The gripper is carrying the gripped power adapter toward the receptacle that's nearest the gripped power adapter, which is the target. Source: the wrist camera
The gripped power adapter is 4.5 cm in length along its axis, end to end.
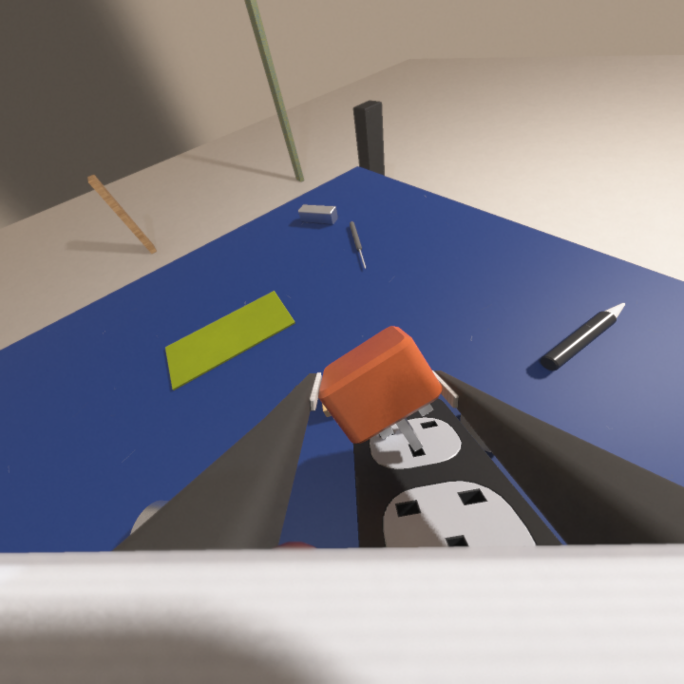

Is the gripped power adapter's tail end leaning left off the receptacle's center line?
yes
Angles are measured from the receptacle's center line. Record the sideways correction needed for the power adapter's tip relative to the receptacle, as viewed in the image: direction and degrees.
Left, 21°
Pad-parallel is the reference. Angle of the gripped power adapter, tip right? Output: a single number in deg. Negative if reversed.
32
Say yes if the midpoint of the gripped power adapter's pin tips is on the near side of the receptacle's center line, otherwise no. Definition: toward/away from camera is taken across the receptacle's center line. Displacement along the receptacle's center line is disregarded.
yes
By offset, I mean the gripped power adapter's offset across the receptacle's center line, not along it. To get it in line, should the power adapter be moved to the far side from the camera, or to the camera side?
To the far side from the camera, 5.3 mm.
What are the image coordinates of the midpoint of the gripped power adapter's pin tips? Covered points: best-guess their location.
(412, 434)
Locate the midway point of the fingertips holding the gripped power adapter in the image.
(374, 375)
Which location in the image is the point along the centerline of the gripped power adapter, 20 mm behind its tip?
(389, 400)
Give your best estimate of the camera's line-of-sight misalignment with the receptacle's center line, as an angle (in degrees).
55
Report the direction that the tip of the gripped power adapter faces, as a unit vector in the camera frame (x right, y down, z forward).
[0.56, 0.81, 0.18]
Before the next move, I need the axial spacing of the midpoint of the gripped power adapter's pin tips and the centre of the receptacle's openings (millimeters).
6.4
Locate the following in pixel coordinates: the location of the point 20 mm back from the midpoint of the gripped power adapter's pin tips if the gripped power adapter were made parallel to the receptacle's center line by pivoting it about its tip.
(405, 394)
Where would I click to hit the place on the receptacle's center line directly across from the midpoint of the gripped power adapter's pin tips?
(410, 427)
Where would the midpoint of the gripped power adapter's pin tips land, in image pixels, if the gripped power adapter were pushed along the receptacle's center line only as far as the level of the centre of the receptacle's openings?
(414, 446)
